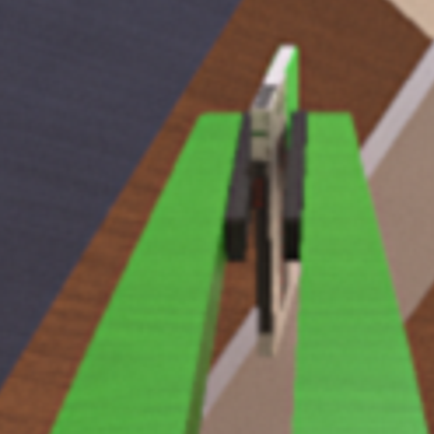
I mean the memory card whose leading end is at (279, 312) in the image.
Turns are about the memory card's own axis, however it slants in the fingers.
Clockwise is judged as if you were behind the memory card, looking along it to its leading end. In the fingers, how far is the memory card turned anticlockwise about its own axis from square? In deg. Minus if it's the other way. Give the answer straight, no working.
-6
